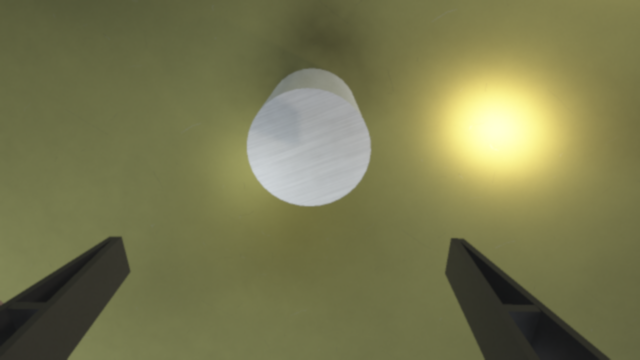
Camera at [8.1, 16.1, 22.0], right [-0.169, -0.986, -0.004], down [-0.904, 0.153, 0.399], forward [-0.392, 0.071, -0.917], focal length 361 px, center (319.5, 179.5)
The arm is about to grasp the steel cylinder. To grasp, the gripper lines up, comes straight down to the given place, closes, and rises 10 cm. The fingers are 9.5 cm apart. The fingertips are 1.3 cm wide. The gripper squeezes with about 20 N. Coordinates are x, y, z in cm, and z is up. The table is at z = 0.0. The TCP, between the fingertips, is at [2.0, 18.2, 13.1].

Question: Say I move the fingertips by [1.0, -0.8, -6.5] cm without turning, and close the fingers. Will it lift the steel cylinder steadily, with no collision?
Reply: Yes
